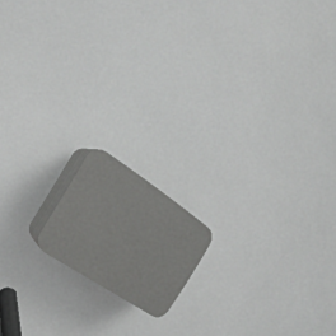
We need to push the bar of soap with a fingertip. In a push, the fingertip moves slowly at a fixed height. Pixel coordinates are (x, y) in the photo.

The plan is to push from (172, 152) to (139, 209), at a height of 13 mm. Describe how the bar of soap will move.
It slides along with almost no turn.
